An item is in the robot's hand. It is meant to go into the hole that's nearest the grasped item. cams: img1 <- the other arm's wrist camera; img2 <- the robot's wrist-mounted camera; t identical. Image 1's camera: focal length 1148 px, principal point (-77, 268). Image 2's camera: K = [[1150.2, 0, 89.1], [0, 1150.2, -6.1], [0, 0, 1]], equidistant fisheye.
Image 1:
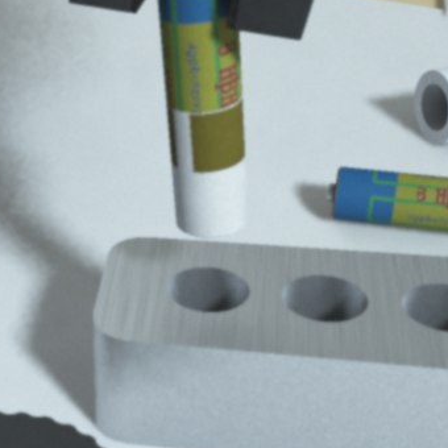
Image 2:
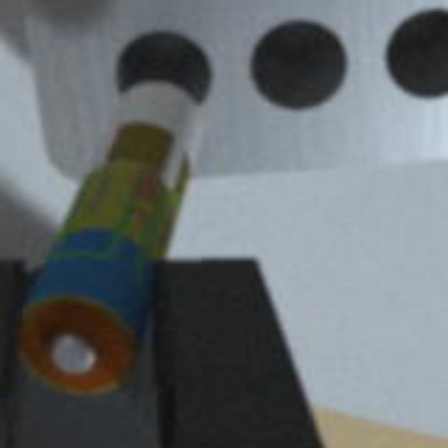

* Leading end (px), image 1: (212, 221)
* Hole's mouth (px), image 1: (208, 289)
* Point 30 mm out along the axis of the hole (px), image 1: (218, 113)
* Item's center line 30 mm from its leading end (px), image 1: (199, 30)
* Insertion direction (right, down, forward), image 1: [0.08, 0.83, 0.55]
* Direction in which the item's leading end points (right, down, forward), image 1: [0.18, 0.85, 0.50]
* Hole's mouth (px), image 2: (163, 76)
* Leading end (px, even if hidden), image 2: (158, 121)
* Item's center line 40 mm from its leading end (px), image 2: (84, 321)
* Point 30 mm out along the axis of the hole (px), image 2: (150, 195)
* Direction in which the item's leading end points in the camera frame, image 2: [0.21, -0.33, 0.92]
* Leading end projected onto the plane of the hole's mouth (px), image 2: (163, 78)
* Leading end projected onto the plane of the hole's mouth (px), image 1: (207, 290)

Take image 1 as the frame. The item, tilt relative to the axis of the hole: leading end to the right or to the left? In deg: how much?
Right, 6 degrees

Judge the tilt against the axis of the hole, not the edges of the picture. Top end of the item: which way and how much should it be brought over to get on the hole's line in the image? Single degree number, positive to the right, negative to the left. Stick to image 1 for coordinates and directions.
6°

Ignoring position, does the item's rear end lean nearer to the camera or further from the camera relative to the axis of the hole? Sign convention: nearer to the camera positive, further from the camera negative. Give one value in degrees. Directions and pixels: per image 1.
-1
